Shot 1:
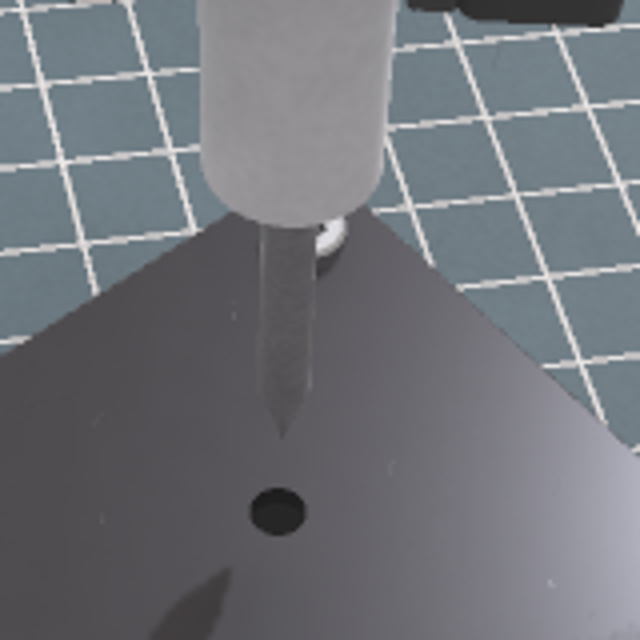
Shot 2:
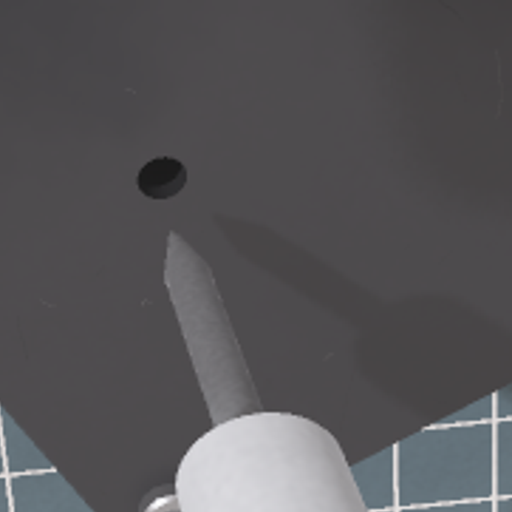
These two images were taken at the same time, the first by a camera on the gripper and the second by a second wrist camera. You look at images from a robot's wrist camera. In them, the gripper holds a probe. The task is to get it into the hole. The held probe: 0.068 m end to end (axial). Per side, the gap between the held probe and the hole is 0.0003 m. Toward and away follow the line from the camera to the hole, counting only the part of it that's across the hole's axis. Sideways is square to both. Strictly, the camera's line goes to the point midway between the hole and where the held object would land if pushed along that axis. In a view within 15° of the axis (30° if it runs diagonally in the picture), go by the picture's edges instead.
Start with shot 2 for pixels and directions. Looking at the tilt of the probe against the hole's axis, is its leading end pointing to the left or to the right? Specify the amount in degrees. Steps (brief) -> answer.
Leading end at (172, 233)
20 mm back along its center line: (244, 434)
If it were straight, that would be at (247, 432)
The difference has a component of 3.8 px to the left
At about 17.25 px/mm, that's 3.8 / 17.25 = 0.2 mm
Its tail end leans asin(0.2 / 20) = 1° that way, so its leading end points to the right
Final answer: 1° right
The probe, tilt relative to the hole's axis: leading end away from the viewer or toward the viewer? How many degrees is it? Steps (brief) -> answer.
Leading end at (172, 233)
20 mm back along its center line: (244, 434)
If it were straight, that would be at (247, 432)
The difference has a component of 0.5 px away from the viewer
At about 12.92 px/mm, that's 0.5 / 12.92 = 0.0 mm
Its tail end leans asin(0.0 / 20) = 0° that way
Final answer: 0°
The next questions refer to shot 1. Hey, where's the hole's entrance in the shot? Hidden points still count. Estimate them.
(278, 511)
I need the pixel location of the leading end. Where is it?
(281, 434)
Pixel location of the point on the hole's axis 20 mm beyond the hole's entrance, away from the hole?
(288, 306)
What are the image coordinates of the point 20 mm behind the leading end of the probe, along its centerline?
(290, 205)
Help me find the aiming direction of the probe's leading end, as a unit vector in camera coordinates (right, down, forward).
[-0.01, 0.46, 0.89]
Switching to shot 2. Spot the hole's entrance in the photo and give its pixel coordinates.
(162, 178)
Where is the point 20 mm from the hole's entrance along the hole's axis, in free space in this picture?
(231, 355)
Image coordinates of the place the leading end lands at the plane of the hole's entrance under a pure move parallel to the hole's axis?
(151, 177)
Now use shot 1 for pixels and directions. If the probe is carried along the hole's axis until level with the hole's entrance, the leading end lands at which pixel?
(278, 501)
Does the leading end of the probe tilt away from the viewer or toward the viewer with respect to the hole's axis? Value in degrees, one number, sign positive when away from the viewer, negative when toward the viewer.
-1
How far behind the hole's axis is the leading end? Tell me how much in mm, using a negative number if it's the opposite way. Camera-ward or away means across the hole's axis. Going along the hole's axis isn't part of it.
+0.8
